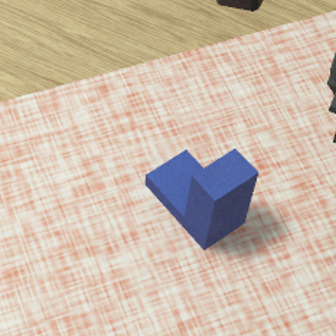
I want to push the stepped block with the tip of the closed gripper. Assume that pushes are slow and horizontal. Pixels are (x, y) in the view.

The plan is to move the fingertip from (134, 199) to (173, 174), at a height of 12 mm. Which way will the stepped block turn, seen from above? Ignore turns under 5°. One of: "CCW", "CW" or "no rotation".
CW

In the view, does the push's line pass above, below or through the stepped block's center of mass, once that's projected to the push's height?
Above it

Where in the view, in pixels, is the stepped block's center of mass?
(209, 196)
